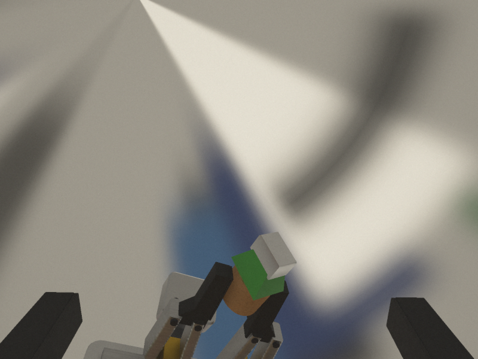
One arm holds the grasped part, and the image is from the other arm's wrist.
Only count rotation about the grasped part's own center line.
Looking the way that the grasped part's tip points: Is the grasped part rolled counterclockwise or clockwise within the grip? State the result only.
clockwise
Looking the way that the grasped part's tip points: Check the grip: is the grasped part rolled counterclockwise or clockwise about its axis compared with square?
clockwise
